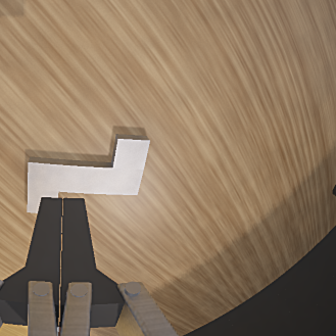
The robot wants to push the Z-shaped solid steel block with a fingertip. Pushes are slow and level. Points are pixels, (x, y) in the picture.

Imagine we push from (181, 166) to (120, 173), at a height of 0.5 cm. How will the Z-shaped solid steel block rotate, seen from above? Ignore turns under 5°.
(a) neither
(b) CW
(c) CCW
a
